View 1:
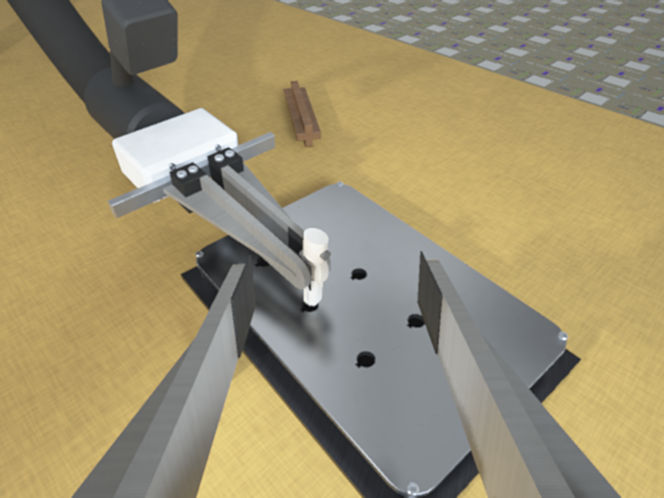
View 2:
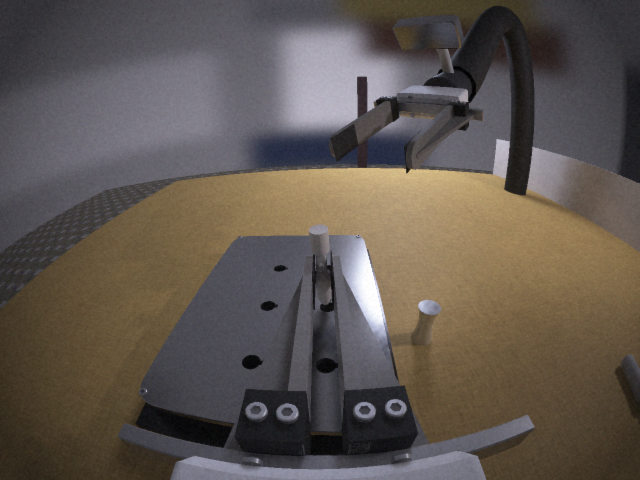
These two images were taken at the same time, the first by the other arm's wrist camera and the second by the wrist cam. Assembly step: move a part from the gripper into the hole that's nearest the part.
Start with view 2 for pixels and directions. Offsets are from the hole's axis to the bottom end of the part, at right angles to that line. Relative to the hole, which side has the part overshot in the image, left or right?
Left

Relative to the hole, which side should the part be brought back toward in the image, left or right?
Right

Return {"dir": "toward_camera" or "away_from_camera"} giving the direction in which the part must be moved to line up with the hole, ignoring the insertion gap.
{"dir": "toward_camera"}

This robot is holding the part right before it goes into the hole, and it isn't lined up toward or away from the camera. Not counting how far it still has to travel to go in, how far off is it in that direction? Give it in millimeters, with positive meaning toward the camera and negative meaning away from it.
-1.3 mm

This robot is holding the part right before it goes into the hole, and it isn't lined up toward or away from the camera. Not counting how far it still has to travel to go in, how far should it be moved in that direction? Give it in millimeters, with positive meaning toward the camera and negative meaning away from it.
+1.3 mm

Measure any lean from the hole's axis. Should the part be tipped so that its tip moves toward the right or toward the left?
Its tip should move toward the left.

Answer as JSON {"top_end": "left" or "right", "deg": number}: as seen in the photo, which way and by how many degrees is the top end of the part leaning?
{"top_end": "left", "deg": 3}

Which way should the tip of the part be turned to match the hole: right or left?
Left
